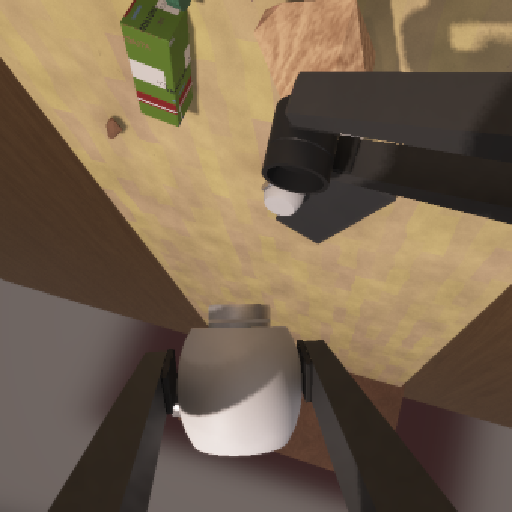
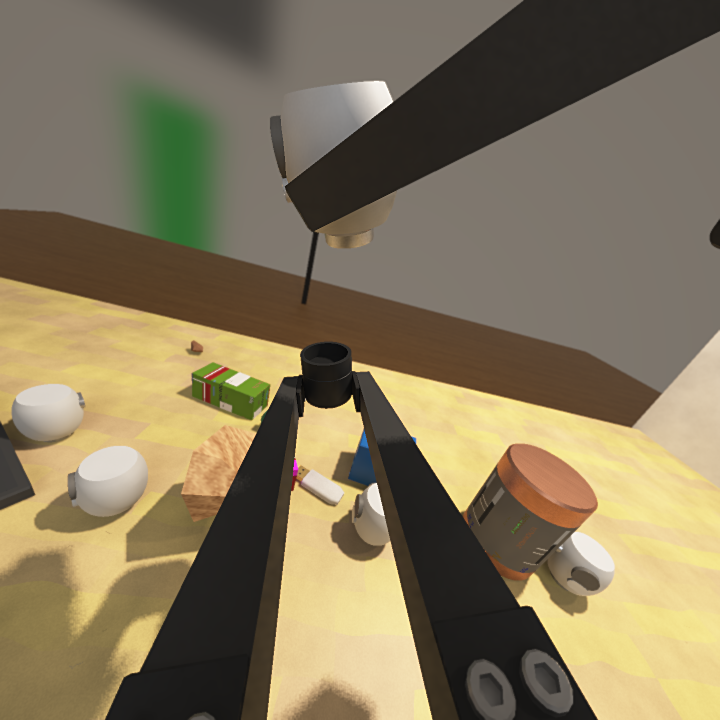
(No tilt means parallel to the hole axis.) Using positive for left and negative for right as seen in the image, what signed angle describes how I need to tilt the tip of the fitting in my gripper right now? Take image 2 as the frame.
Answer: 6°
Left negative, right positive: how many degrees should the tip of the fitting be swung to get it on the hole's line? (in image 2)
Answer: -6°
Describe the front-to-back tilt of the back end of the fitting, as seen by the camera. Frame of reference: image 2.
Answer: Leaning toward the camera
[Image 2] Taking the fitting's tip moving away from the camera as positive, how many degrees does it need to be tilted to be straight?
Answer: -12°
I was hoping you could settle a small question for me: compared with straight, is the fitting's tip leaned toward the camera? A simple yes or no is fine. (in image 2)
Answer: No
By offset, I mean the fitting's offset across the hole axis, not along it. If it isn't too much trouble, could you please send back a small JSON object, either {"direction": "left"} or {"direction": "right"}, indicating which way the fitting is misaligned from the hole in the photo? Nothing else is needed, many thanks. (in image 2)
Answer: {"direction": "right"}
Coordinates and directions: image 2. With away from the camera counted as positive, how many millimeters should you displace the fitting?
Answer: -5.4 mm
